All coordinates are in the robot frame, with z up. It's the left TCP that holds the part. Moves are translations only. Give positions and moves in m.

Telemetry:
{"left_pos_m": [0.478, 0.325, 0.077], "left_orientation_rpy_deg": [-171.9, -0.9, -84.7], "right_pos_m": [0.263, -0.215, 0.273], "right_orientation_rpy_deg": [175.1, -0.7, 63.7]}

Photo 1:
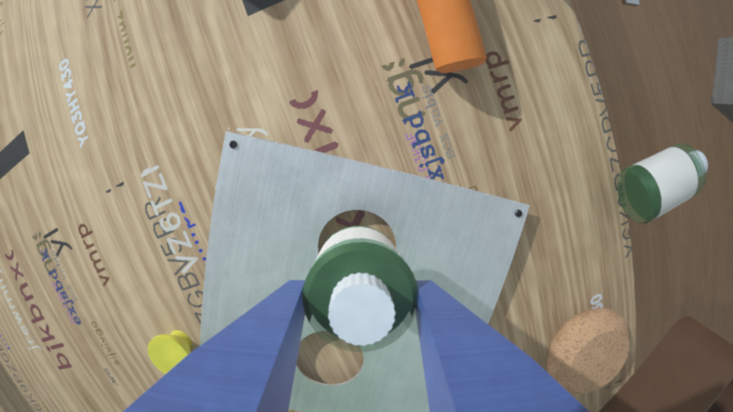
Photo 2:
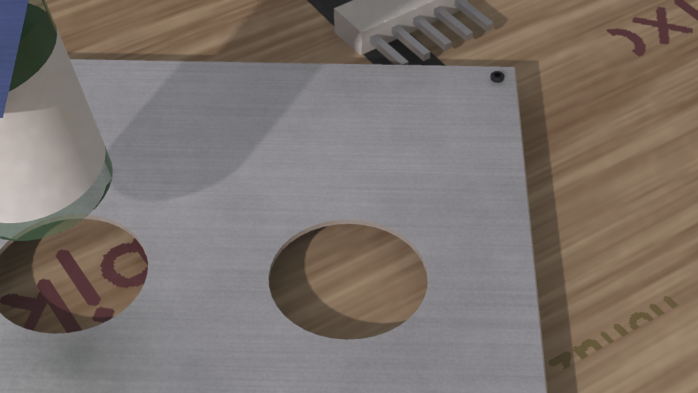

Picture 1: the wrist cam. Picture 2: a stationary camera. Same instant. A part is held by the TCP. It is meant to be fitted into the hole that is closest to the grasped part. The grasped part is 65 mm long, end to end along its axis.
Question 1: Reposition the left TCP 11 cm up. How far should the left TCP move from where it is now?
[0.000, 0.000, 0.110]
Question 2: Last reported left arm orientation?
[-171.9, -0.9, -84.7]
